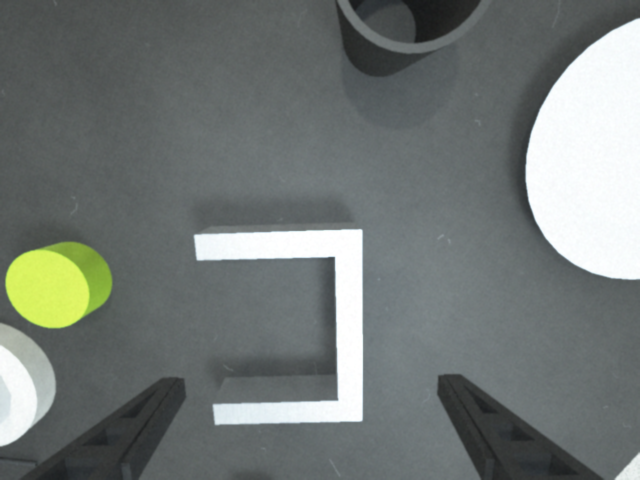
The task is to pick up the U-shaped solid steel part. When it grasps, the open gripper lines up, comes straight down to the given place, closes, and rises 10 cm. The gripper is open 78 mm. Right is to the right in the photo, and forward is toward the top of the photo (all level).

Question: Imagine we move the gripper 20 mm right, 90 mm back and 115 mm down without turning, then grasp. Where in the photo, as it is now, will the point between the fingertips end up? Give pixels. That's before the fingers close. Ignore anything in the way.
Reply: (345, 395)

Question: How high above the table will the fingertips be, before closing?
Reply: 11 mm

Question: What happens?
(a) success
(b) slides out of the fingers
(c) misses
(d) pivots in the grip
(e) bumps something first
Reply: e

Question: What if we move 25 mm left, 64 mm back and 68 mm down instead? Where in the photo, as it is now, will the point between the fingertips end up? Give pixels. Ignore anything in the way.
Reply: (269, 410)

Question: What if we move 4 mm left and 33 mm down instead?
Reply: (304, 333)

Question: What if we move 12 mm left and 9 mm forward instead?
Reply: (271, 358)

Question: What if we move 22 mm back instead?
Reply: (311, 447)

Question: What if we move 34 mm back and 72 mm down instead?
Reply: (315, 357)

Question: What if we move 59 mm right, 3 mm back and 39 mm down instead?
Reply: (451, 332)

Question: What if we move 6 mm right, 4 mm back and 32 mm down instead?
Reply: (328, 345)
